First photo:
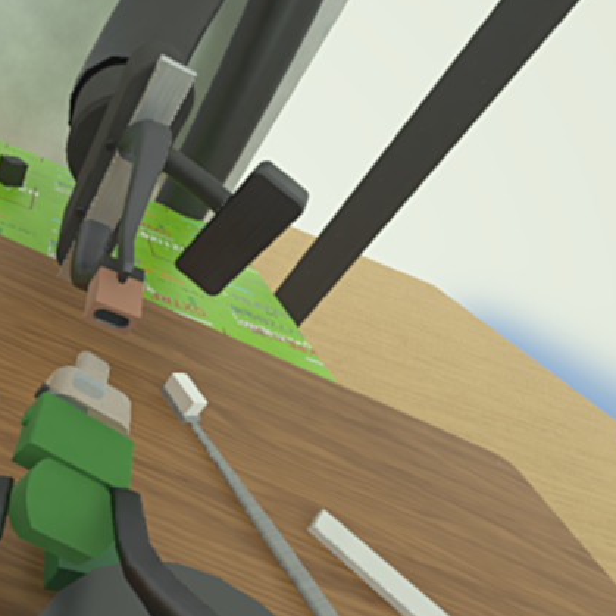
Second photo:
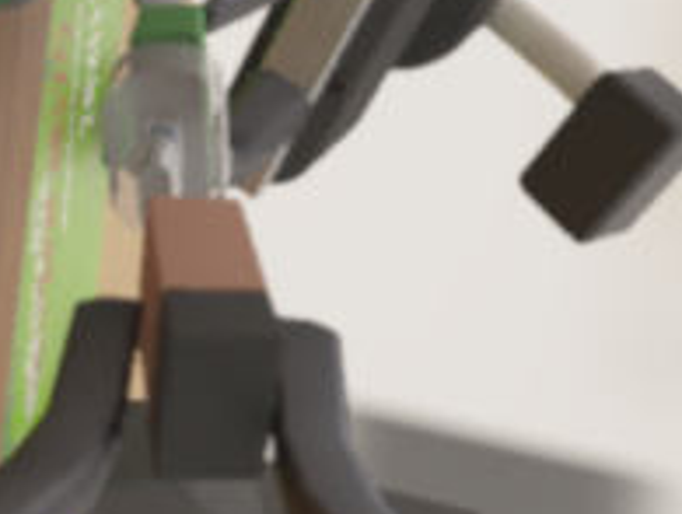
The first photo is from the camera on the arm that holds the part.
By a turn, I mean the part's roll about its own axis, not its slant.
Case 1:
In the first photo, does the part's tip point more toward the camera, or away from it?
Away

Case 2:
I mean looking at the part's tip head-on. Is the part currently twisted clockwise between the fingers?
No

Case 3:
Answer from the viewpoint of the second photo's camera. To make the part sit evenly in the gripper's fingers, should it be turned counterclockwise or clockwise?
Clockwise
